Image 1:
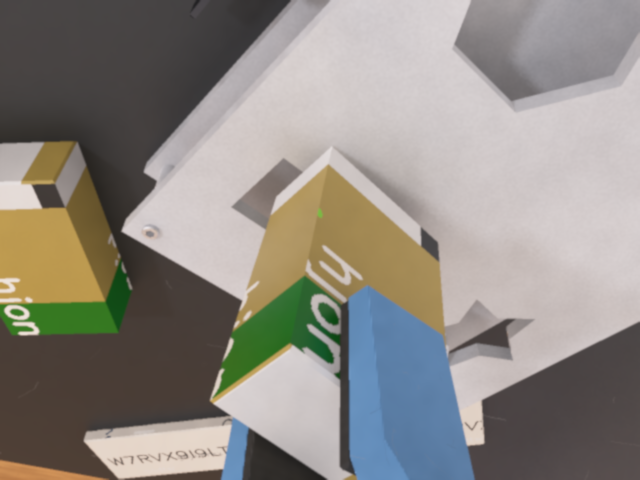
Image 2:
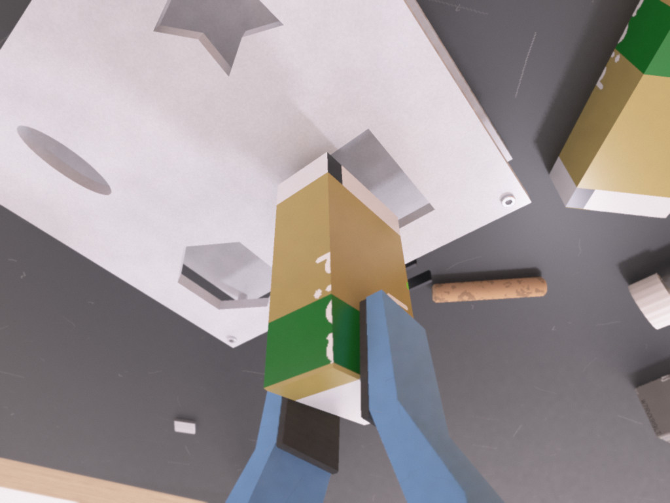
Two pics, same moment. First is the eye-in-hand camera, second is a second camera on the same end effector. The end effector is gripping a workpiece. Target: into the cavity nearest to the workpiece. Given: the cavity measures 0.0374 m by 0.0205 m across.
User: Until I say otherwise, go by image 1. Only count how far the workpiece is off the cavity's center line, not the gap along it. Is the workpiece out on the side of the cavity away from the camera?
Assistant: No
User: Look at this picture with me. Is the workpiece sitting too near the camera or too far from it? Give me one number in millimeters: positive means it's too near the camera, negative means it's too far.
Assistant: +4.2 mm
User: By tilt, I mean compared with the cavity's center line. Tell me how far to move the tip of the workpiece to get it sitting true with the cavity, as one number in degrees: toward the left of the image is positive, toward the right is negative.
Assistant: 6°
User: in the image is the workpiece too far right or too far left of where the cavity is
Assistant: too far right
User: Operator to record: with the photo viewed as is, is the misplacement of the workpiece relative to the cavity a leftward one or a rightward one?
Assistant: Rightward
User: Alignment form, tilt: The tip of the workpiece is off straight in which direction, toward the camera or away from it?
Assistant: The tip is off straight by 8° away from the camera.
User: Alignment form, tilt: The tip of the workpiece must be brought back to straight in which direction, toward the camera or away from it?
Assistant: The tip must be brought back 8° toward the camera.
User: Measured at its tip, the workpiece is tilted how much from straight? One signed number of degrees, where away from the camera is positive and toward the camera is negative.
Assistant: +8°
